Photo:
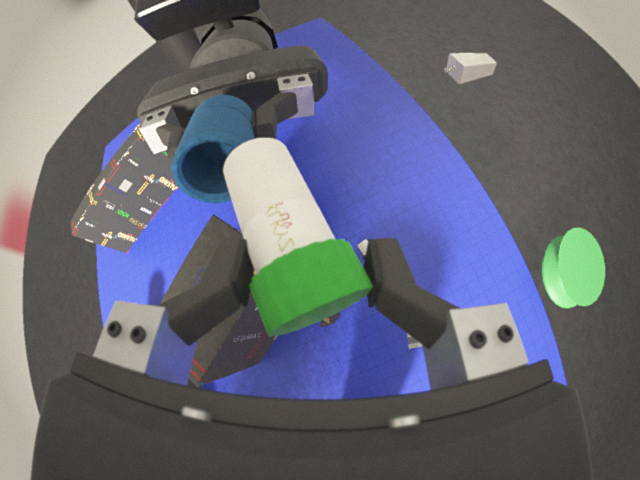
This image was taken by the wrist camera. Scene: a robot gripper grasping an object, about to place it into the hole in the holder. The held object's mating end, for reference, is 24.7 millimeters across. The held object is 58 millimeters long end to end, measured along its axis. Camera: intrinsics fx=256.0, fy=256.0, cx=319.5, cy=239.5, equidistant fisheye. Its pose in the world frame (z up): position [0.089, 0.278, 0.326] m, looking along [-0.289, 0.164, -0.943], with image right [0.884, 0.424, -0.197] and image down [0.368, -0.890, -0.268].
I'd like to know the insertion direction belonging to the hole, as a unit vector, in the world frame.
[-0.63, 0.72, -0.30]
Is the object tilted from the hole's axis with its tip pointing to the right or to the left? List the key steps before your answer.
Tip at (256, 162)
50 mm back along its center line: (310, 289)
If it were straight, that would be at (262, 288)
The difference has a component of 53.8 px to the right
At about 3.8 px/mm, that's 53.8 / 3.8 = 14.2 mm
Its back end leans asin(14.2 / 50) = 16° that way, so its tip points to the left
Final answer: left
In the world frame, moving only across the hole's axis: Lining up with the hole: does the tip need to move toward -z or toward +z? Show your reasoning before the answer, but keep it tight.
Move to the right ≈ -16.2 mm, along [0.74, 0.43, -0.52]
Move away from the viewer ≈ 8.5 mm, along [-0.25, -0.55, -0.80]
z: -16.2 × -0.52 + 8.5 × -0.8 = 1.6 mm
Final answer: +z
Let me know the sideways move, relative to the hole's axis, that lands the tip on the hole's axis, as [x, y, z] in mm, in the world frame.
[-14.1, -11.6, 1.7]
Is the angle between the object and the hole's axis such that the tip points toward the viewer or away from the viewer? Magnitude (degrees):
7° toward
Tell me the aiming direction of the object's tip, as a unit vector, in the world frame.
[-0.78, 0.63, -0.05]
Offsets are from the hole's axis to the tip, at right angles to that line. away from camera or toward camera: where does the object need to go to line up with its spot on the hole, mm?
away from camera, 8.5 mm
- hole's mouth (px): (212, 172)
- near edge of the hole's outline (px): (213, 144)
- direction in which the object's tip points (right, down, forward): [-0.41, -0.83, 0.37]
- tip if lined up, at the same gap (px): (211, 178)
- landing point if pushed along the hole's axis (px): (256, 157)
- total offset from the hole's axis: 18.3 mm
